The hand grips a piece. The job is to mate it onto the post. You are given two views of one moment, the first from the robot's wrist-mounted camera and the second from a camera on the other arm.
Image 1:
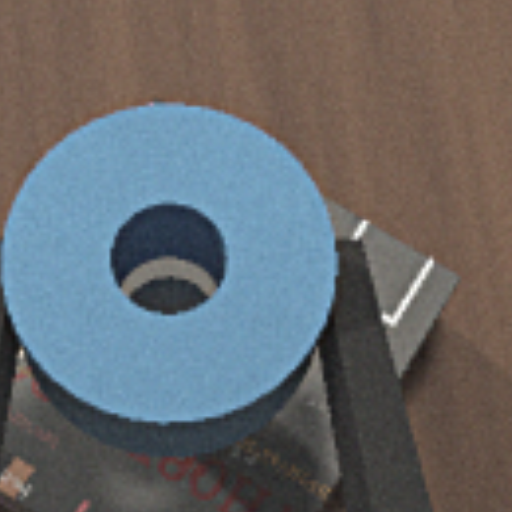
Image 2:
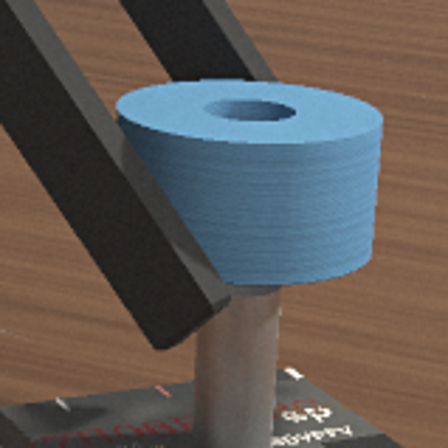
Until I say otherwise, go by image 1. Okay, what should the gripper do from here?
It's lined up and straight, so push it straight on.
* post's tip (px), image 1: (168,322)
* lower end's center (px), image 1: (168,308)
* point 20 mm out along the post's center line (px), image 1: (168,270)
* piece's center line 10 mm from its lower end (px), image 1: (168,282)
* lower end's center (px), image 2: (242,246)
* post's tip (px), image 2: (239,283)
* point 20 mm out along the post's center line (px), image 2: (247,138)
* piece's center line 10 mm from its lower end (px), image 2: (246,173)
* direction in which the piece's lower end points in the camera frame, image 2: [-0.05, 0.87, 0.49]
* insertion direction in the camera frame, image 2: [-0.05, 0.87, 0.49]
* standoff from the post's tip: 0.5 cm
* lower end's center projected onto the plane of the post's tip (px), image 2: (240,283)
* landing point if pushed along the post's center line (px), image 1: (168,321)
